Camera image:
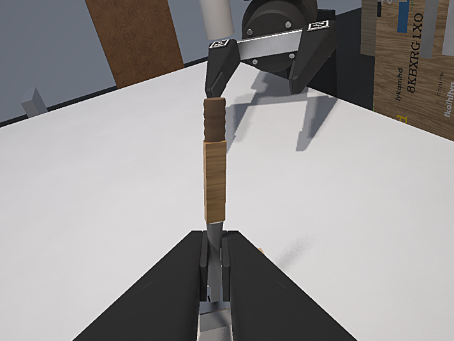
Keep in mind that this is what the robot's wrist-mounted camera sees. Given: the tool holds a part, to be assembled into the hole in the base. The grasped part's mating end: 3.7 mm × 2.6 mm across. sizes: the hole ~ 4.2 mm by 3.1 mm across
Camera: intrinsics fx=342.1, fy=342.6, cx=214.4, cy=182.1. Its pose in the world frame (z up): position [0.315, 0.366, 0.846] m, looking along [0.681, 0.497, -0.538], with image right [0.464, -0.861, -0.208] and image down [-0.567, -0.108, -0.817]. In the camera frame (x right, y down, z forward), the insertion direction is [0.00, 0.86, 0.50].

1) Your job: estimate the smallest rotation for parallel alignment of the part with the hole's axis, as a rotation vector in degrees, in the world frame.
[0, 0, 0]
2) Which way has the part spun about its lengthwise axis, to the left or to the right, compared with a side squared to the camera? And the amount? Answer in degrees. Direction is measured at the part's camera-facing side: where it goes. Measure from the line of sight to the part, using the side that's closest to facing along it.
Unclear from this view: somewhere between 13.0° left and 20.0° right. I'd look again from closer, or from another side.
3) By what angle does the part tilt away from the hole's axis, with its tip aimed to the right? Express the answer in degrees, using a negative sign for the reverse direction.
0.0
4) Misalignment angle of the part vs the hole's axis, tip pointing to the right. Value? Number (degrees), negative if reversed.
0.0
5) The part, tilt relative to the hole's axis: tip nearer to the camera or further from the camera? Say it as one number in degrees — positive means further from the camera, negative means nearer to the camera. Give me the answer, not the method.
0.0
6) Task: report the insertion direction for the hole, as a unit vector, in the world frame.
[-0.15, 0.16, -0.98]
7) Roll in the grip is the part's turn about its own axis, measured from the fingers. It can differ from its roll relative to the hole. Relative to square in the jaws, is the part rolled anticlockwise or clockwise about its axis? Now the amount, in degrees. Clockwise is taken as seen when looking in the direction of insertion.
Hard to tell from this view: probably between 3.0° clockwise and 30.0° anticlockwise. A closer look or another angle would help.
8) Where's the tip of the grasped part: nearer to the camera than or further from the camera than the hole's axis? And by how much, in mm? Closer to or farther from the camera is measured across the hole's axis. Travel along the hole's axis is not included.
Nearer, 1.8 mm
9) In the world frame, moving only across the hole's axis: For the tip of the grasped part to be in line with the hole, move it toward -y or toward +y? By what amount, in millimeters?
+y, 1.4 mm
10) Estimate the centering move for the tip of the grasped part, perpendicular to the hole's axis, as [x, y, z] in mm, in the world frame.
[1.2, 1.4, 0.0]
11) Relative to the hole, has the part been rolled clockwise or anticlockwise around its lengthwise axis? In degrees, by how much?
Hard to tell from this view: somewhere between 17.0° clockwise and 16.0° anticlockwise. A closer look or another angle would help.
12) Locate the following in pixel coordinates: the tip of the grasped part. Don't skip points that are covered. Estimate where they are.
[214, 299]
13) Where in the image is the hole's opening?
[213, 297]
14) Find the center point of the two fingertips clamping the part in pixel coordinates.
[214, 244]
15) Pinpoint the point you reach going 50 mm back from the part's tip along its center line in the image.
[214, 193]
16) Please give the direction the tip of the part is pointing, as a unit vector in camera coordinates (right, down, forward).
[0.00, 0.86, 0.50]
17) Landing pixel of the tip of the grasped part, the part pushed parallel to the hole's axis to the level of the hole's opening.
[214, 301]
